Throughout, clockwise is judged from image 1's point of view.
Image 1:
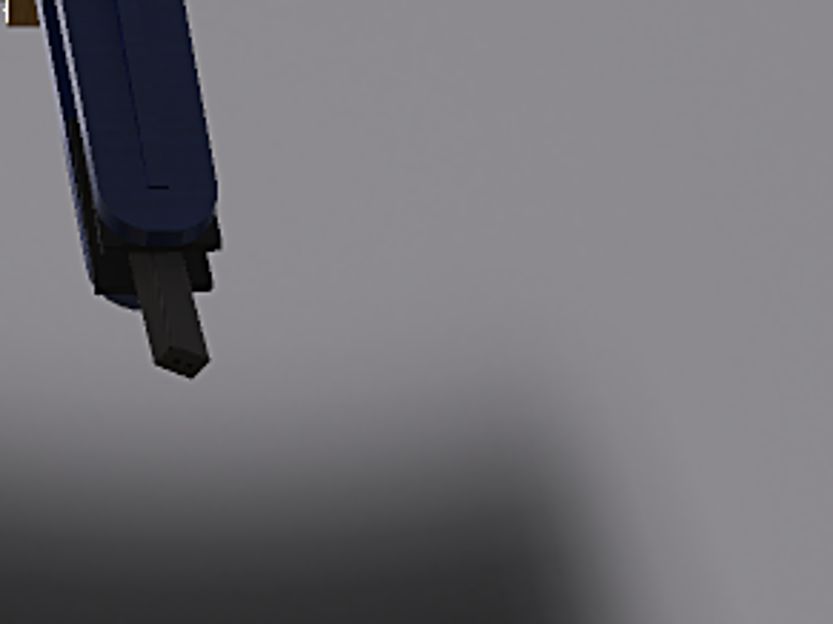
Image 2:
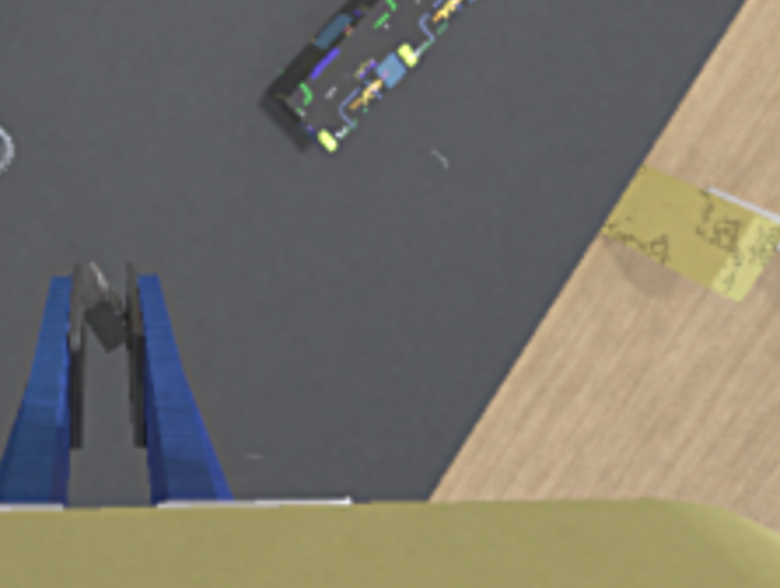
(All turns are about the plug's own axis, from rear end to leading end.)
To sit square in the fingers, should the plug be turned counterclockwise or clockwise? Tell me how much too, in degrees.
Counterclockwise, 31.1°

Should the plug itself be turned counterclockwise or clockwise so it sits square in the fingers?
Counterclockwise
